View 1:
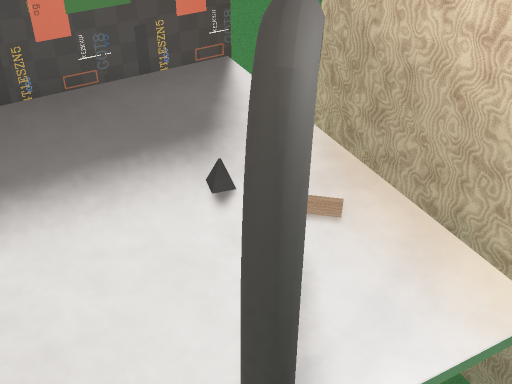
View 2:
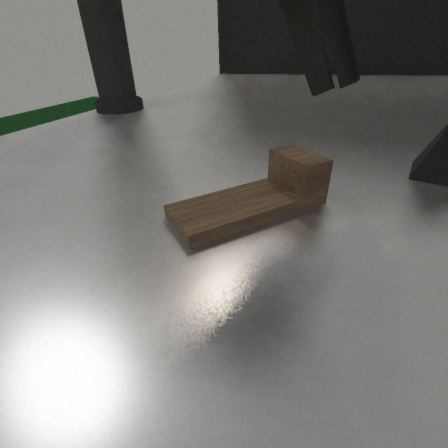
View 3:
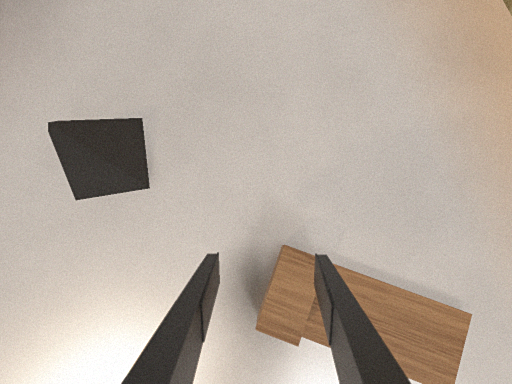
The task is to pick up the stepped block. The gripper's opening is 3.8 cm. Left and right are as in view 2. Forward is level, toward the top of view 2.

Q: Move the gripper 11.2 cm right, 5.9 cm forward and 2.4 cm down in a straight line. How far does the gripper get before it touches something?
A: All the way
